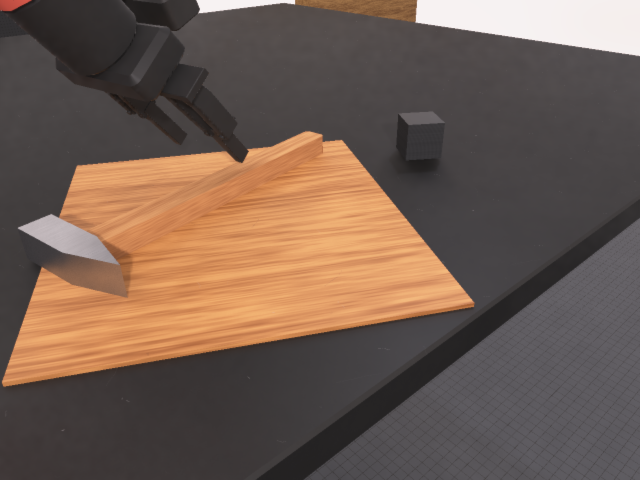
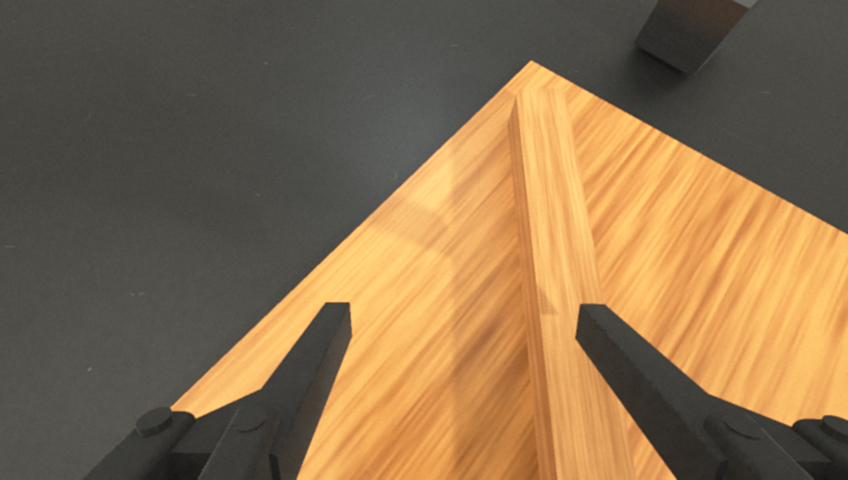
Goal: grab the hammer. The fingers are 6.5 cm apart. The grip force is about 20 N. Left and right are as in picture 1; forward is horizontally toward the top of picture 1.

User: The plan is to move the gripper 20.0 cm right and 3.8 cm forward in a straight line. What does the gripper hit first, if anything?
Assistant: The cube
